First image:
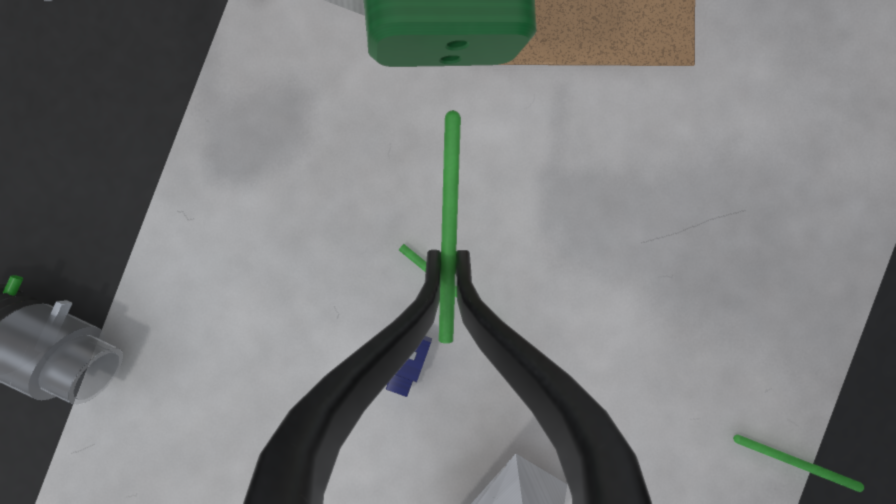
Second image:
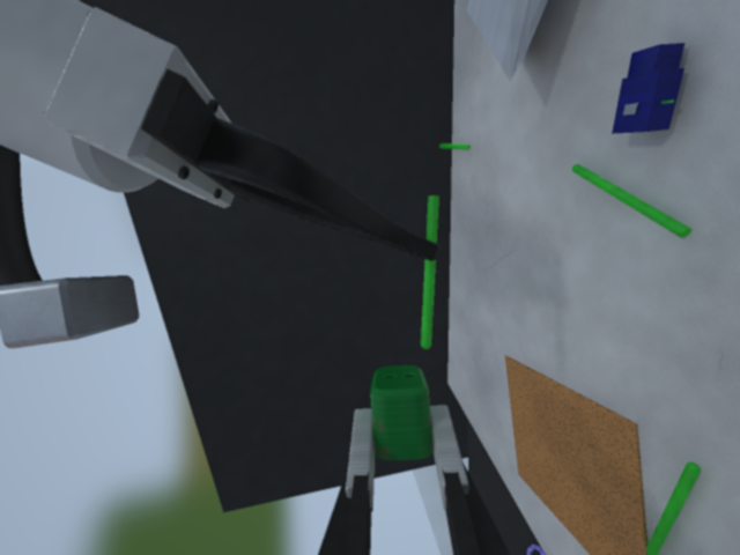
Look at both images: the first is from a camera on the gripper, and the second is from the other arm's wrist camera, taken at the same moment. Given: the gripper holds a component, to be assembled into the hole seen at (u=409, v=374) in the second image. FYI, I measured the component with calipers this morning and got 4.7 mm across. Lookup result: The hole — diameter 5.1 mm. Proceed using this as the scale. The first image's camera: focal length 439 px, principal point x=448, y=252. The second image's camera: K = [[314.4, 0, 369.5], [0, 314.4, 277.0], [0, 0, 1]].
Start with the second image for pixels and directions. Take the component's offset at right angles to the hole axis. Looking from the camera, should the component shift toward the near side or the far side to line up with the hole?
Near side

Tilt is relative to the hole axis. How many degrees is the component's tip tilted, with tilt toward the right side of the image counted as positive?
-7.1°

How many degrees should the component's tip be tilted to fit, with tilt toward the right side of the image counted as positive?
7.1°

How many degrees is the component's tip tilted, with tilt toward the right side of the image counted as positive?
-7.1°

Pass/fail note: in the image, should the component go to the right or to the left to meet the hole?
To the left

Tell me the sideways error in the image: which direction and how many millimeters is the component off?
Right, 8.3 mm

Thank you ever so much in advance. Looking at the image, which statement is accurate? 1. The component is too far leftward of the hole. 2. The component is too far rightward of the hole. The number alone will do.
2

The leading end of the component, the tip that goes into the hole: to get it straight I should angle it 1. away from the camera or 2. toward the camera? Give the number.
2

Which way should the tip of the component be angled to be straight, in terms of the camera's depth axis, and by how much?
Toward the camera, 4.7°

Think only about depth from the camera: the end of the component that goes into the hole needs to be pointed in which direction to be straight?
Toward the camera
